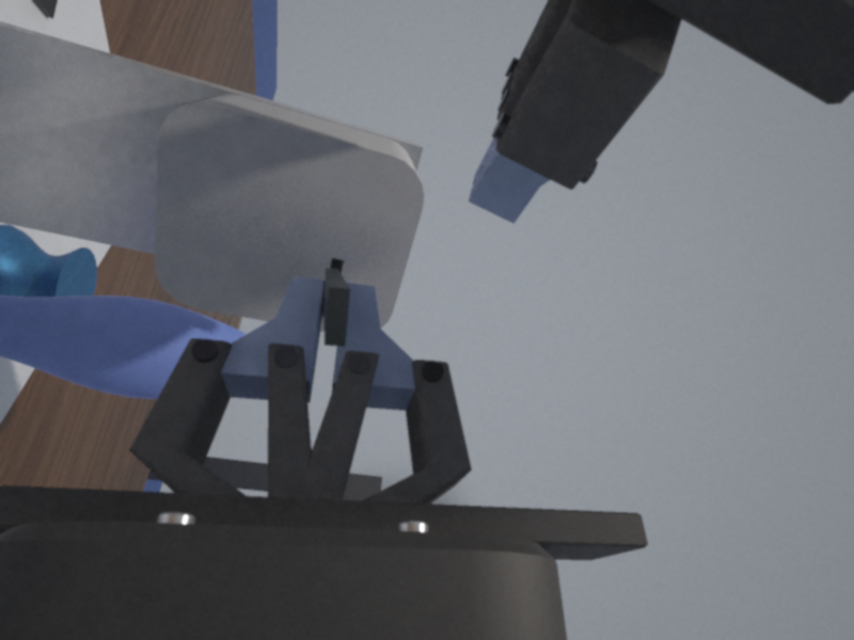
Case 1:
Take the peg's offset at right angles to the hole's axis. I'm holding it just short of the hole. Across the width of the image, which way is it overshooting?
To the left.
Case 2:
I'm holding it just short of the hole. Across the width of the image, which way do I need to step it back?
To the right.
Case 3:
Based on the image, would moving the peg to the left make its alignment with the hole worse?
Yes
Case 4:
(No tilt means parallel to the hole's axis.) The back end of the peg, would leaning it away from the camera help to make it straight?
Yes
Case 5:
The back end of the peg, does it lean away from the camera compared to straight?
No
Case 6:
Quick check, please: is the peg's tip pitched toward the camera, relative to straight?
No
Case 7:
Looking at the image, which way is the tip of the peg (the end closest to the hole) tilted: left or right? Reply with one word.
left
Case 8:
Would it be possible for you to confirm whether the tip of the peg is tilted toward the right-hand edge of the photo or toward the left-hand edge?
It is tilted toward the left-hand edge.
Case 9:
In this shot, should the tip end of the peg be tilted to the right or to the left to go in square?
It should be tilted to the right.
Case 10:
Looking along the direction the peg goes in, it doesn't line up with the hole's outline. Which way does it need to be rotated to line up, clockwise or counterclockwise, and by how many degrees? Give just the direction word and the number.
clockwise 6
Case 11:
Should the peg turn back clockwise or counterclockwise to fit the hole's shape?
clockwise
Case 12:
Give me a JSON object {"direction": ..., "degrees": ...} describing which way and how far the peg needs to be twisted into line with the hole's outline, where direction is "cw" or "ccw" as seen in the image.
{"direction": "cw", "degrees": 6}
